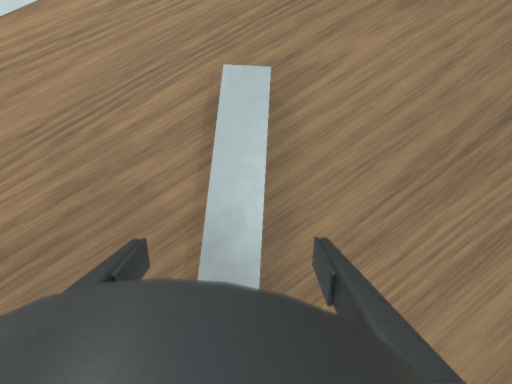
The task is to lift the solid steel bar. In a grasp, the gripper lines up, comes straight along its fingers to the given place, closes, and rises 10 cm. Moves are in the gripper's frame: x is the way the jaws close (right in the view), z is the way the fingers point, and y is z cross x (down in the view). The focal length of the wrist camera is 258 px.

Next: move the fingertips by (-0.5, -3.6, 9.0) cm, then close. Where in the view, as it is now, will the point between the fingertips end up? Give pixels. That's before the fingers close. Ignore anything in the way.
(233, 139)

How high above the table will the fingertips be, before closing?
3.9 cm

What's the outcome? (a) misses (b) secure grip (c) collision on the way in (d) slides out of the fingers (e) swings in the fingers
a

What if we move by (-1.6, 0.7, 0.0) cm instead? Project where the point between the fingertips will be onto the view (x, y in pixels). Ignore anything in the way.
(193, 266)

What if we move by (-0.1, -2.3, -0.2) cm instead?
(225, 202)
